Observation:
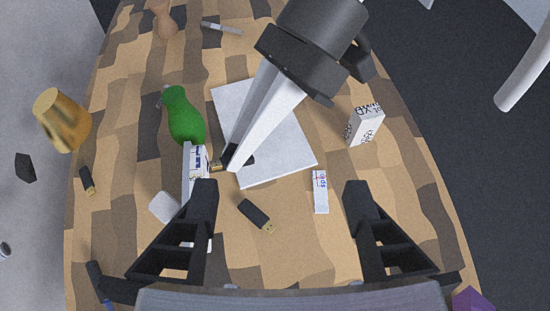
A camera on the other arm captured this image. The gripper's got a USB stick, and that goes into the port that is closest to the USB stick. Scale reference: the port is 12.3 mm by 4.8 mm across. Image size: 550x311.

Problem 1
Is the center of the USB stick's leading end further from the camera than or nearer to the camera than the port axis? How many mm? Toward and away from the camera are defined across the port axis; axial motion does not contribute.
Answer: Unclear from this view: probably between 12 mm nearer and 13 mm further. I'd look again from closer, or from another side.
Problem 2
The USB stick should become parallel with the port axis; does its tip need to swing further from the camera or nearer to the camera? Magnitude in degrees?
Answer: Further, 19 deg
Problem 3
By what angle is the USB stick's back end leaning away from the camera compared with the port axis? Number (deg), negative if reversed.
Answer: 19
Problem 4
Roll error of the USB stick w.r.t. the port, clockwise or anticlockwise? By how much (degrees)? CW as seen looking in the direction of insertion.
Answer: Can't tell exactly from this view: somewhere between 47 deg clockwise and 4 deg clockwise. I'd look again from closer, or from another side.
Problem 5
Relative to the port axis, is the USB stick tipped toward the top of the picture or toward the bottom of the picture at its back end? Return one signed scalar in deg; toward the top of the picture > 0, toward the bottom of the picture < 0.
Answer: 5
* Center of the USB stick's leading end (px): (210, 165)
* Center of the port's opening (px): (207, 166)
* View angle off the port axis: 79 deg
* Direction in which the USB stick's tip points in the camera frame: [-0.90, 0.18, -0.39]
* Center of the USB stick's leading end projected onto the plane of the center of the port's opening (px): (207, 166)
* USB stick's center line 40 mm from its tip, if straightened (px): (246, 162)
